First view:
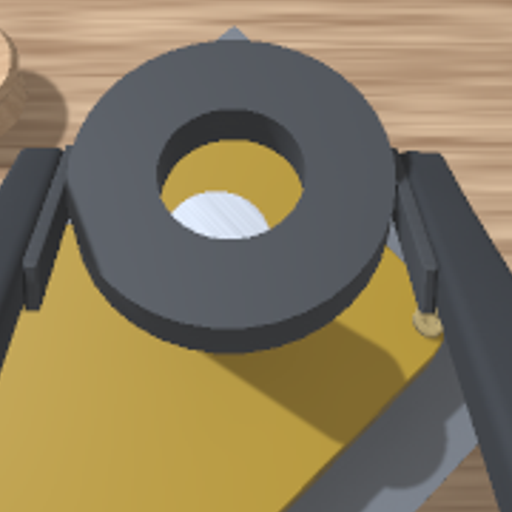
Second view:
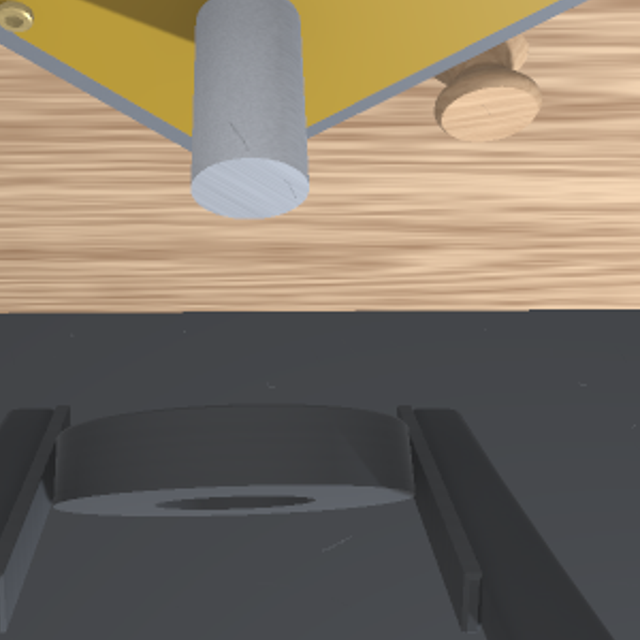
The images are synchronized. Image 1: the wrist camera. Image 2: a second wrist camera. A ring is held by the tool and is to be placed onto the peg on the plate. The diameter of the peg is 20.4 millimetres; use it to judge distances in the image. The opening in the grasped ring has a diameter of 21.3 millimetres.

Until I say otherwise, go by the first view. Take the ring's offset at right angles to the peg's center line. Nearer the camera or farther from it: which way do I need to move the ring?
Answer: Farther from it.
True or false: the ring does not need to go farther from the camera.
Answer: False
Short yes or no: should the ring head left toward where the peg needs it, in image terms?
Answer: Yes
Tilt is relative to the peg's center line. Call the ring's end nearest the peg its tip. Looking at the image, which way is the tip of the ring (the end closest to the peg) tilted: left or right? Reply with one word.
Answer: right
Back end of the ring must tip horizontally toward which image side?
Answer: Right
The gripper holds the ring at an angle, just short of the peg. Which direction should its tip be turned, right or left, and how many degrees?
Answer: Left, 2 degrees
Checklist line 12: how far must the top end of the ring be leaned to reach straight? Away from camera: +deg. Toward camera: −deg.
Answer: -8°
